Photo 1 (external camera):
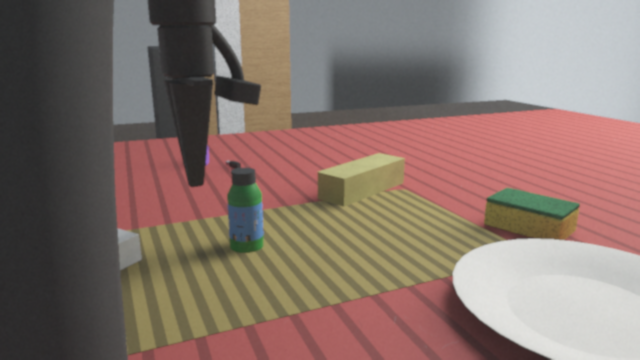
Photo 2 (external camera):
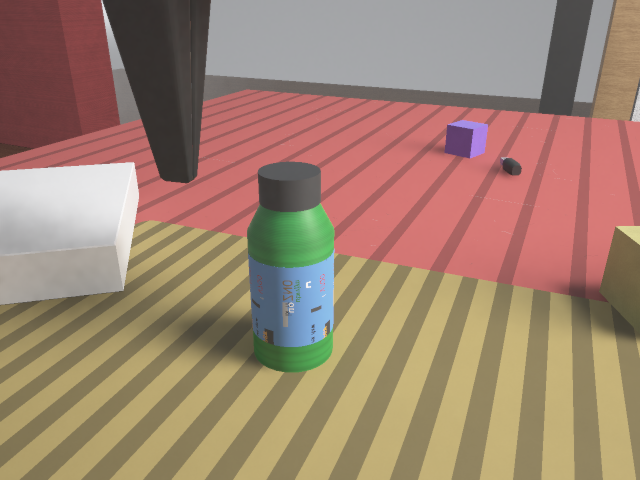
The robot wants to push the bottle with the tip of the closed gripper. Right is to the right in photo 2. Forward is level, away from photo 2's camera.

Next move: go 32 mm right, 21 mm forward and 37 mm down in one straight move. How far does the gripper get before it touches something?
All the way
